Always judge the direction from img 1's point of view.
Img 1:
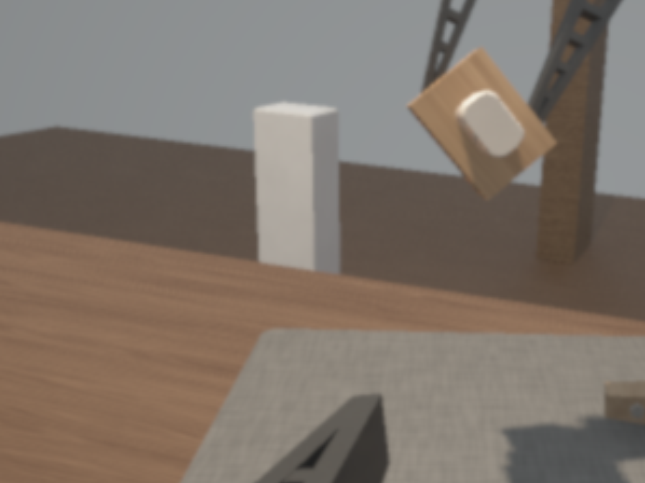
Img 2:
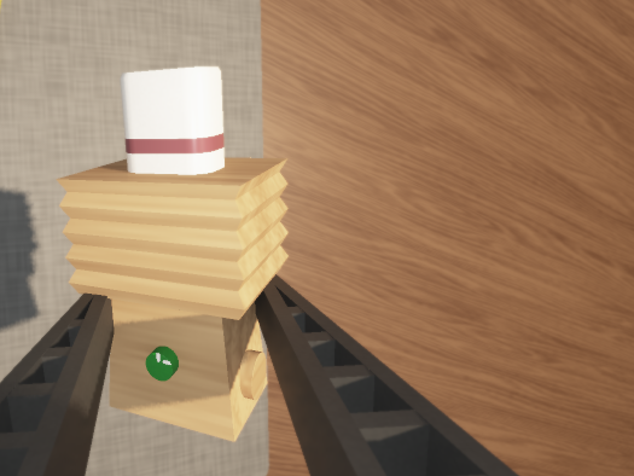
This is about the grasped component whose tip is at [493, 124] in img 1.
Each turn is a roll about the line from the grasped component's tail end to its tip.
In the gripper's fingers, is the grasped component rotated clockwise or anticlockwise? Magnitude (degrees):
Clockwise, 27°
